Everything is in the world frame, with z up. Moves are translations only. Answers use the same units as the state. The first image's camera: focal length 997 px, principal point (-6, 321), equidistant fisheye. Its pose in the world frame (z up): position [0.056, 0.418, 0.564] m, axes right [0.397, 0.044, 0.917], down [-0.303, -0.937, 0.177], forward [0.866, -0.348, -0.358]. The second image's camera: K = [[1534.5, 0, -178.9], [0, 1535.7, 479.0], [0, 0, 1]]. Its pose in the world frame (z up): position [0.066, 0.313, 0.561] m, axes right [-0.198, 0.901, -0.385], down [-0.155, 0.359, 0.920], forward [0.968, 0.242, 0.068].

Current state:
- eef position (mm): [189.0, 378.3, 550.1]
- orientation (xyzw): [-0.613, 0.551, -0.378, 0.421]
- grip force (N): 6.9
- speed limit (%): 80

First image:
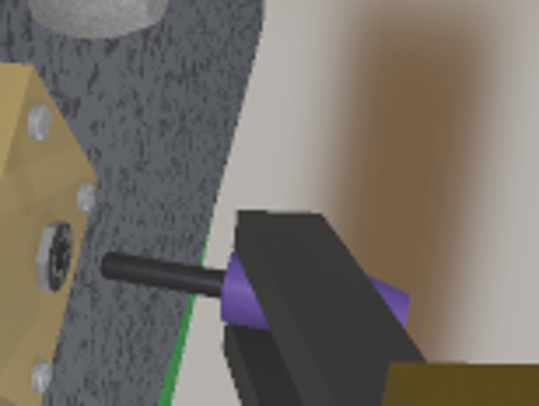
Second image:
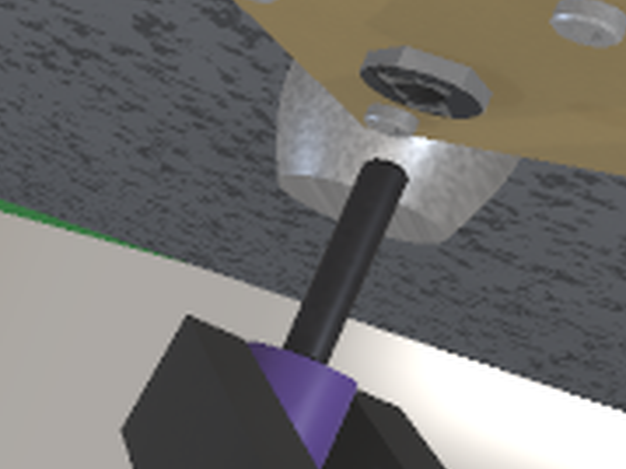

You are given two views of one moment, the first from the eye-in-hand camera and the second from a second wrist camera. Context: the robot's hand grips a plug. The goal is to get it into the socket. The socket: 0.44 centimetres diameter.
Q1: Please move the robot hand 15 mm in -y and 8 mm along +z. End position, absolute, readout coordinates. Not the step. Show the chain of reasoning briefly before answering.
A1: Now at [189.0, 378.3, 550.1]
Move by [0.0, -15.0, 8.0]
x: 189.0 + 0.0 = 189.0
y: 378.3 - 15.0 = 363.3
z: 550.1 + 8.0 = 558.1
=> [189.0, 363.3, 558.1]
